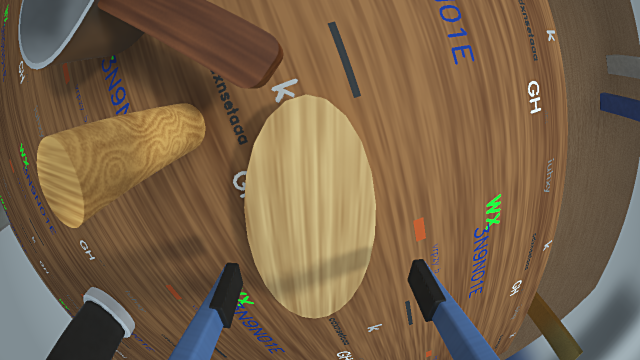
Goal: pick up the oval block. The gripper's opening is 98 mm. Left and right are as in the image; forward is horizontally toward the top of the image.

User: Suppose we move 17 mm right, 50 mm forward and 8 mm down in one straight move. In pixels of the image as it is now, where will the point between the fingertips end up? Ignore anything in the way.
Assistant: (362, 188)

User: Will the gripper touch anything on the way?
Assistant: No

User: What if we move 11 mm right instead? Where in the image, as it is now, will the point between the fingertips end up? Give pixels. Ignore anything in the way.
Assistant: (347, 275)

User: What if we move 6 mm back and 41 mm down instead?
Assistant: (323, 241)
